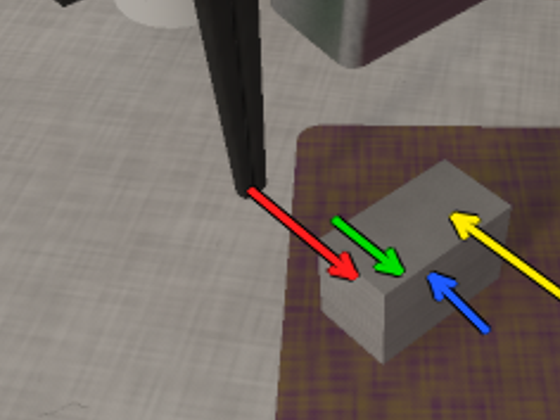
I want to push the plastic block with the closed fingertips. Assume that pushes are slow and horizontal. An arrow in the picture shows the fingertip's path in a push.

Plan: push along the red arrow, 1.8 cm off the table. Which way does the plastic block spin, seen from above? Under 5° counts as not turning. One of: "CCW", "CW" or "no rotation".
CCW
